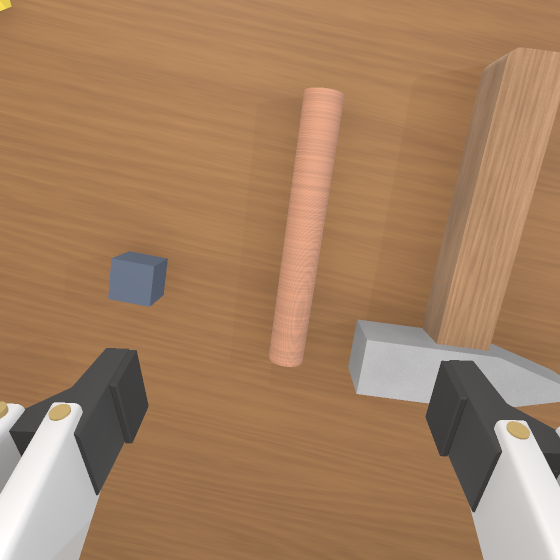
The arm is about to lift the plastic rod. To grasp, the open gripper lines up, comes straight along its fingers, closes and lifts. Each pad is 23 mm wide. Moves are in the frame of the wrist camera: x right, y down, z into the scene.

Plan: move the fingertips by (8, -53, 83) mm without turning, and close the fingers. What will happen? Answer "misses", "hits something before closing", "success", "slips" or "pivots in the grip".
slips

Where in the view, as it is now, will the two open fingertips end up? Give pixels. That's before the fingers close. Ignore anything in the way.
(214, 236) and (383, 241)
